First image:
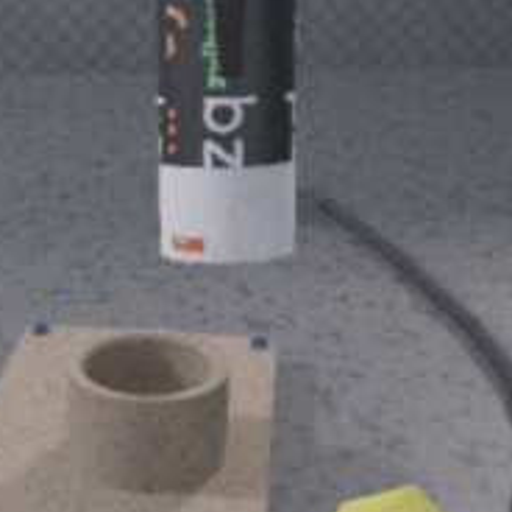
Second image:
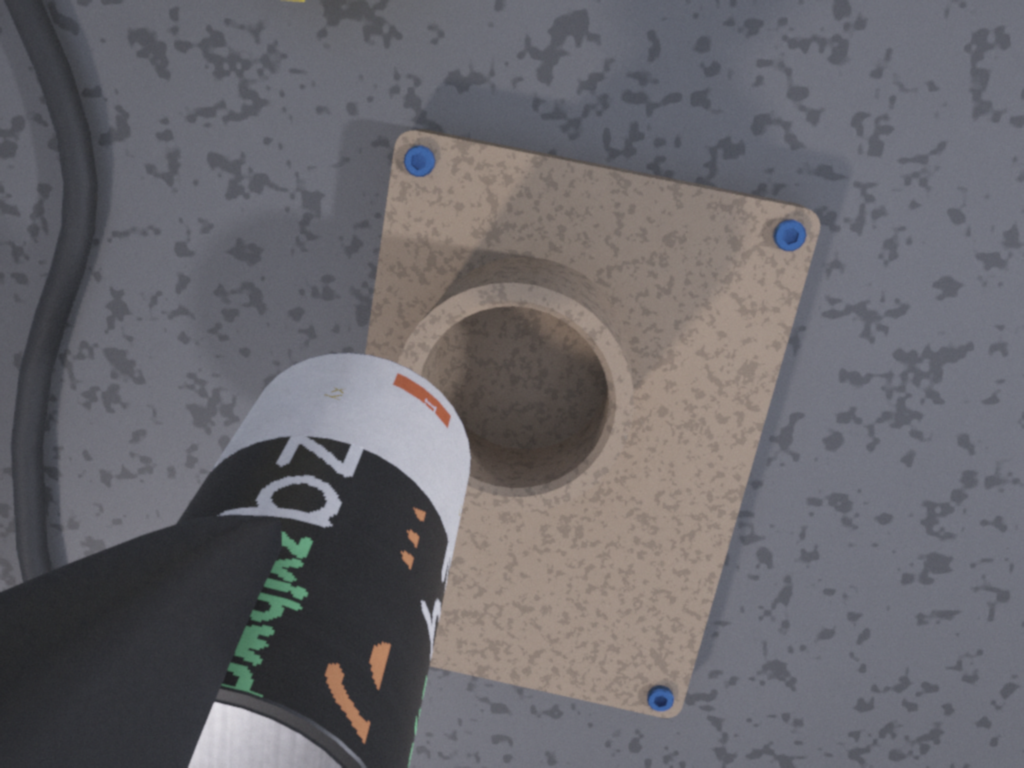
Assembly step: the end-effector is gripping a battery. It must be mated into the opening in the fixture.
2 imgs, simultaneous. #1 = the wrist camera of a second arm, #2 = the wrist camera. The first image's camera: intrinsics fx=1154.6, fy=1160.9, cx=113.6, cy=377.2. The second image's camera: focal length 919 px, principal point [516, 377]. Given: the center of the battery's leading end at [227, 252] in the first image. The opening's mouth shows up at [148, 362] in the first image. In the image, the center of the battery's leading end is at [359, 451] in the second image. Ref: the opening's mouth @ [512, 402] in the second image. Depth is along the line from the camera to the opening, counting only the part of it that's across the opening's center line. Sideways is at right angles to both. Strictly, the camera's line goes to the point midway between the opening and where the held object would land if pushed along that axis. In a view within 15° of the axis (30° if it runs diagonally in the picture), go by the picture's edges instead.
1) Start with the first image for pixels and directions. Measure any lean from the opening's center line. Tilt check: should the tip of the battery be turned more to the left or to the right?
left

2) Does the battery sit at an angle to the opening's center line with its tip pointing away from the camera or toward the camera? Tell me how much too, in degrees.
Toward, 10°

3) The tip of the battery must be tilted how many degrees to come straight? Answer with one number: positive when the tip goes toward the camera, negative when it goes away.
-10°

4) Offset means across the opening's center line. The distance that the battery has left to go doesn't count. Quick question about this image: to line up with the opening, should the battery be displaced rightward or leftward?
It should be displaced leftward.

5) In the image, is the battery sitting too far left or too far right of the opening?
Right
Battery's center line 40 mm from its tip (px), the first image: [226, 86]
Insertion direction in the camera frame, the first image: [0.00, 0.89, 0.45]
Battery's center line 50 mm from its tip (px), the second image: [249, 720]
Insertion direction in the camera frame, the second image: [0.10, -0.29, 0.95]
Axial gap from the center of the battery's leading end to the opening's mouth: 31.3 mm
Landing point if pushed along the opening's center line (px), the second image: [404, 387]
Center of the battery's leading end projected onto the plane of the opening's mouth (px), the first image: [222, 364]

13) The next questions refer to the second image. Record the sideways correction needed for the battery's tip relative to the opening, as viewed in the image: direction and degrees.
Right, 6°

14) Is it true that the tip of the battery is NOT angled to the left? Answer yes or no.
no
